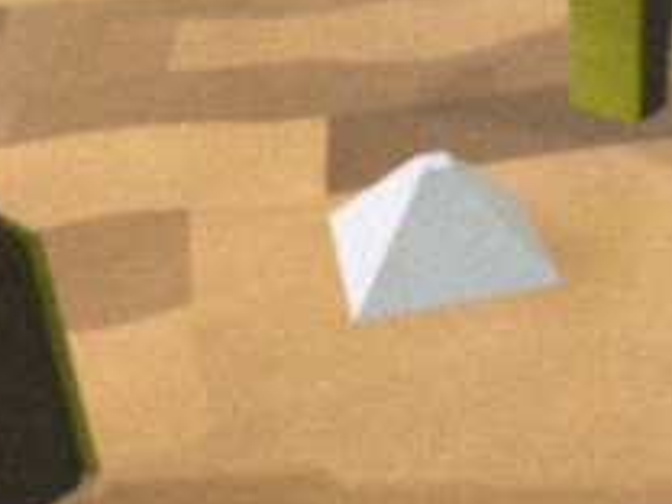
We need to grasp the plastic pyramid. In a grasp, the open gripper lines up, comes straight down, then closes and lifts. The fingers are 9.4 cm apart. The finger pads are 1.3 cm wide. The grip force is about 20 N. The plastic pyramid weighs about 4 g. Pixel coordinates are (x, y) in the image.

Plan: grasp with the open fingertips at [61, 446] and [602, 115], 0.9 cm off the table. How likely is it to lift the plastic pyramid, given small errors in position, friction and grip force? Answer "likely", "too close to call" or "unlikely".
unlikely
